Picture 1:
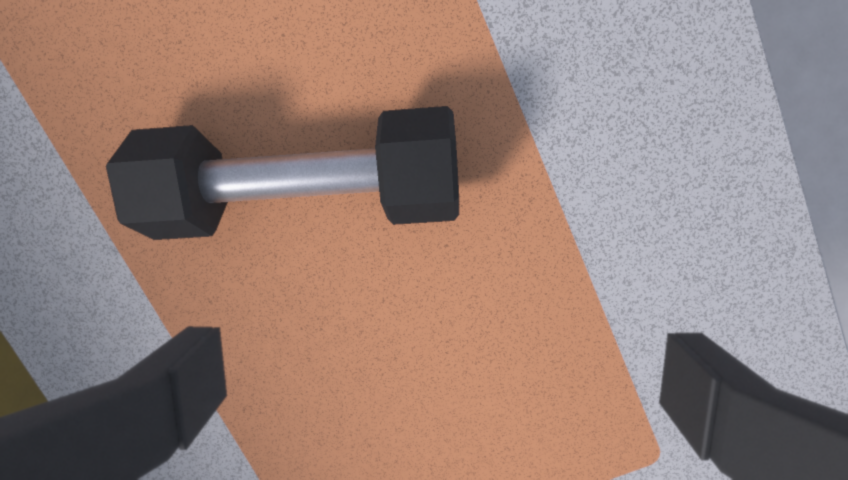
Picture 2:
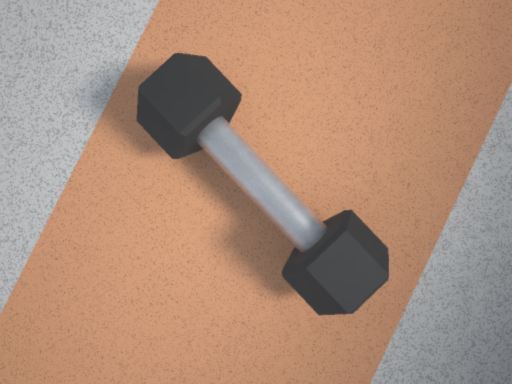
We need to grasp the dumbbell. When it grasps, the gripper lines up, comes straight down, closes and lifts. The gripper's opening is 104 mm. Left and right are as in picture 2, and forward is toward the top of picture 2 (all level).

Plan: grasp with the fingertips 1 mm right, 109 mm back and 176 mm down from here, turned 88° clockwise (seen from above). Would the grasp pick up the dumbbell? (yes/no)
no
